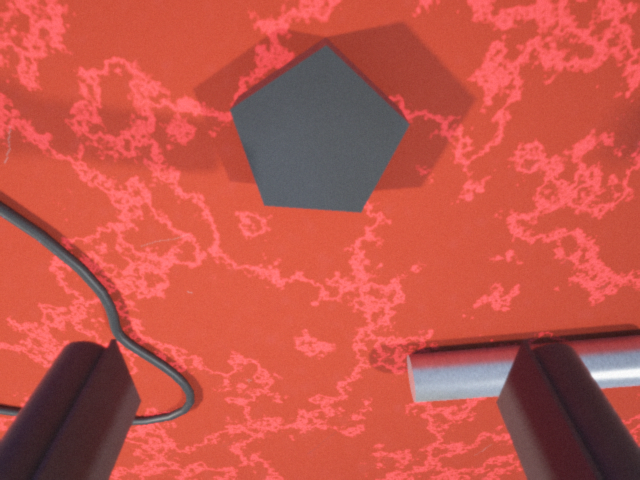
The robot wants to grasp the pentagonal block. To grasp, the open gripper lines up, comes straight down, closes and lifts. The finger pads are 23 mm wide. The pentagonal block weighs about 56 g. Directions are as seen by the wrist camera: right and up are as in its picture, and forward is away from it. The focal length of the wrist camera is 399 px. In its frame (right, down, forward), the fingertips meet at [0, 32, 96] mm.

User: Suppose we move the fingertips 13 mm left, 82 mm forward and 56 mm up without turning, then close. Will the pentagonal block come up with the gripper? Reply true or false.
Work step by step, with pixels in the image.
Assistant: Open fingertips: [188, 185] and [392, 186]
Their height above the table: 11 mm
Way in: clear.
The fingers overlap it by 9 mm from their tips.
Width at the pads: 53 mm
Once gripped, the pads press on it about 20° from head-on.
Weight: about 56 g
Center of mass: [318, 136], 22 mm horizontally from the middle of where it's gripped
The pads can hold that.
Answer: true

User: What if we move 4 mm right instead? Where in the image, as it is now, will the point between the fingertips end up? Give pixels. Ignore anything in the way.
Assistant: [334, 372]

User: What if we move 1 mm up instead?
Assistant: [319, 370]

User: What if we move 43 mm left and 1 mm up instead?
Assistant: [140, 368]

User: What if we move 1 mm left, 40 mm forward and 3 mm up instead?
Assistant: [315, 325]

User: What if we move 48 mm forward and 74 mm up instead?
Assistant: [319, 123]

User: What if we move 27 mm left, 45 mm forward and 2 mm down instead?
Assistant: [241, 336]

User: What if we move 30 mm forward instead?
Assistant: [319, 341]

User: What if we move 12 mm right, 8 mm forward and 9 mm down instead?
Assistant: [365, 394]
